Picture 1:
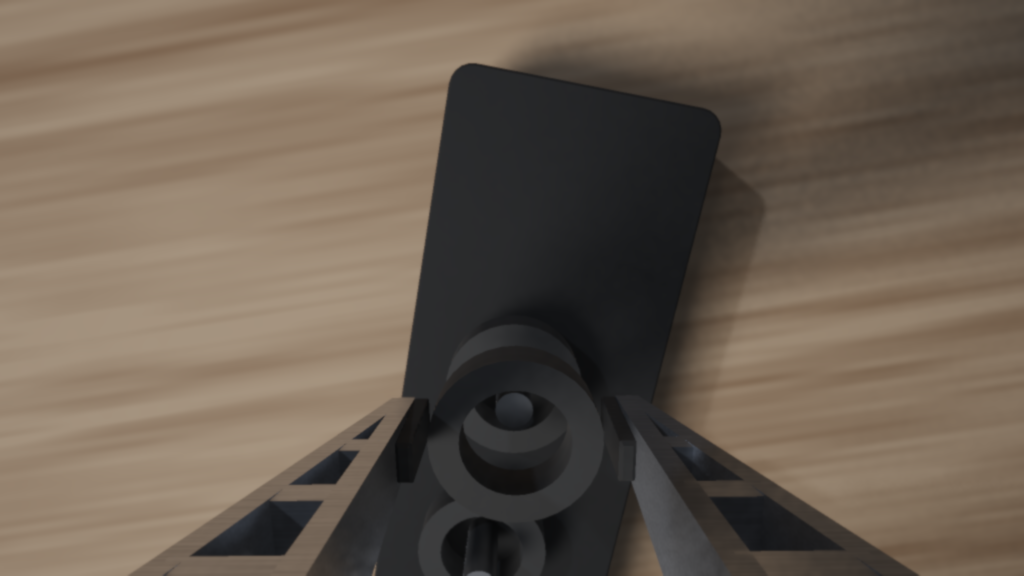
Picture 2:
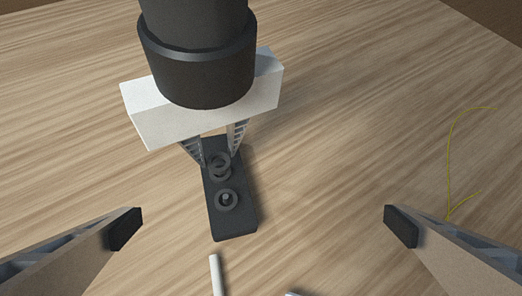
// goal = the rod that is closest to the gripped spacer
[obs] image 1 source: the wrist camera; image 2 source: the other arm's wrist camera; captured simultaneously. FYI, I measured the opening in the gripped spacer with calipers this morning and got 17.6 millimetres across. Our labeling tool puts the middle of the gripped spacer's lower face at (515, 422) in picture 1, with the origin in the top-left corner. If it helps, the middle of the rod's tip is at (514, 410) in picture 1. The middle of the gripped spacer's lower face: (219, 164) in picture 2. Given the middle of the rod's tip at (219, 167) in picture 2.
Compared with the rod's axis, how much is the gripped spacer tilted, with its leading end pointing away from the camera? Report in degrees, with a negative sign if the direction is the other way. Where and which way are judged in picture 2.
0
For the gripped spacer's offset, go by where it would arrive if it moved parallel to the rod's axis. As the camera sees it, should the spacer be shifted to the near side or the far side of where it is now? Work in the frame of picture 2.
the near side
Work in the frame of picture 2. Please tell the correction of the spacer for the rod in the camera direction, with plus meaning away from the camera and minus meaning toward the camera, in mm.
-0.9 mm
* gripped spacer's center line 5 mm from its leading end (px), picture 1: (515, 437)
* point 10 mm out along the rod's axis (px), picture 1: (514, 437)
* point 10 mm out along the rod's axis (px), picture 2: (218, 163)
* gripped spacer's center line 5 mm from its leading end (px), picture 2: (218, 162)
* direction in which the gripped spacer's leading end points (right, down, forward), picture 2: [-0.07, 0.53, 0.84]
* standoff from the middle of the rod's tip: 6.5 mm
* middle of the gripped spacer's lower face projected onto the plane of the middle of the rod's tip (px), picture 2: (219, 167)
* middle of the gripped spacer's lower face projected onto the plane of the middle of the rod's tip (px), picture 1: (515, 405)
